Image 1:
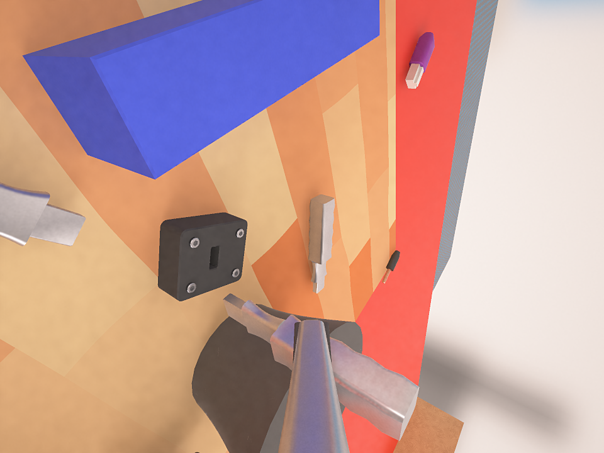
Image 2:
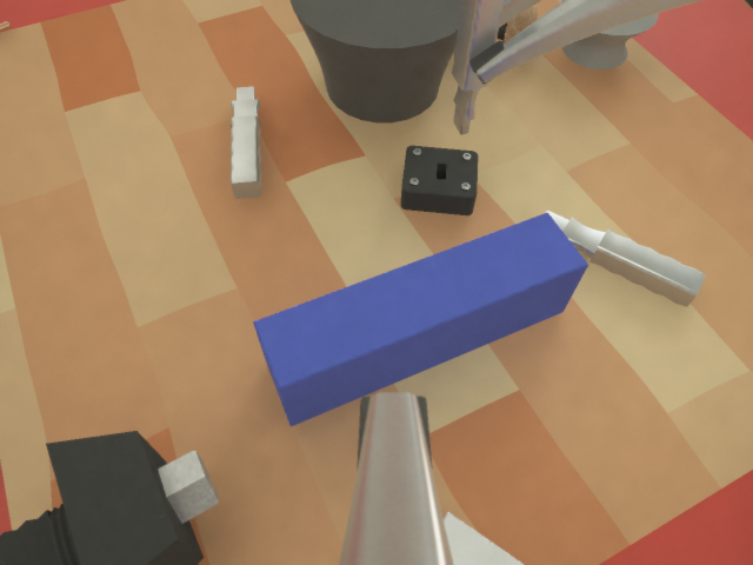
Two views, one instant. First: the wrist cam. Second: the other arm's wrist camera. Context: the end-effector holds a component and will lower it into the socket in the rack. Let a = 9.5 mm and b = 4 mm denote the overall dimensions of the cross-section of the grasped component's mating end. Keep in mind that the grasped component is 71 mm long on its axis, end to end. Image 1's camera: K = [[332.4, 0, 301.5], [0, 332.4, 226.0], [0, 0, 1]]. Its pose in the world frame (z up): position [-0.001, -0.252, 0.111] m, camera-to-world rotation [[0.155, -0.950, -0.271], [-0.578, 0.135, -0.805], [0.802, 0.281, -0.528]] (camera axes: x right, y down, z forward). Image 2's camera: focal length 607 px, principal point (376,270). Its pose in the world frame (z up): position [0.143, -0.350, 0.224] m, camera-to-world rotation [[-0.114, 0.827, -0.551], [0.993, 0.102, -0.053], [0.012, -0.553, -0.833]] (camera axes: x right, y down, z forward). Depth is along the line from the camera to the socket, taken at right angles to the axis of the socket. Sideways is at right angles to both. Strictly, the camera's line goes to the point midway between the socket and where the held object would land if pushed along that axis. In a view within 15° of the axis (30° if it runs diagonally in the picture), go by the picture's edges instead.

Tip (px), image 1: (229,304)
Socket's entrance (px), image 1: (215,257)
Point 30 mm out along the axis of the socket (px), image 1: (269,284)
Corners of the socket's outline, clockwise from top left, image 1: (211,247), (220,245), (218,267), (209,270)
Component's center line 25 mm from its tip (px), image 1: (278,334)
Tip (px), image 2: (460,127)
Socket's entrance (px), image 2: (441,170)
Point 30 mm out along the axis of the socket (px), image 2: (448,122)
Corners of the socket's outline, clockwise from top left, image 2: (437,162), (446,163), (445,179), (436,178)
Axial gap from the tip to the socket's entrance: 17.0 mm
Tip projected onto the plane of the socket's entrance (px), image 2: (456,154)
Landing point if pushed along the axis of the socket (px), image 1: (200,287)
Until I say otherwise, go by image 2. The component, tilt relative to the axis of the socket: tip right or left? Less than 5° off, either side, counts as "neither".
neither
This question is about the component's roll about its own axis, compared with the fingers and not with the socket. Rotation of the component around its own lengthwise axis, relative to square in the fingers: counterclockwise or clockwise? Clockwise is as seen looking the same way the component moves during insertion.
Counterclockwise
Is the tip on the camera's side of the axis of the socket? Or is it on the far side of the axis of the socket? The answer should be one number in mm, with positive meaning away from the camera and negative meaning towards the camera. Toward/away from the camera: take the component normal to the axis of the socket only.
12.0
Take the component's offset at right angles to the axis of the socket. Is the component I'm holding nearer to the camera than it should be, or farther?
It's farther than it should be.
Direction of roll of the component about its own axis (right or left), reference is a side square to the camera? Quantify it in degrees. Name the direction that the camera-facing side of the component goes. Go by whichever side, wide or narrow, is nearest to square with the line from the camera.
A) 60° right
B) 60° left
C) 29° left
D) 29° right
D
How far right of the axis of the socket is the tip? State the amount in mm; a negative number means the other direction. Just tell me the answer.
5.5
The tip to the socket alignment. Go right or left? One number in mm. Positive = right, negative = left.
-5.5
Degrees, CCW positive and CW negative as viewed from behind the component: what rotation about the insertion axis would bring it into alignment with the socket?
-24°
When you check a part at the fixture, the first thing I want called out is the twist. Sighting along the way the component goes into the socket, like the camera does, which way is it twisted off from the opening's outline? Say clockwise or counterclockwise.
counterclockwise
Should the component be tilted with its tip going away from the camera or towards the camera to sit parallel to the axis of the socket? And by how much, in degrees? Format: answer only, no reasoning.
0°
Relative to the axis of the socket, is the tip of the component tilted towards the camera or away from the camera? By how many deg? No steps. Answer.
0°
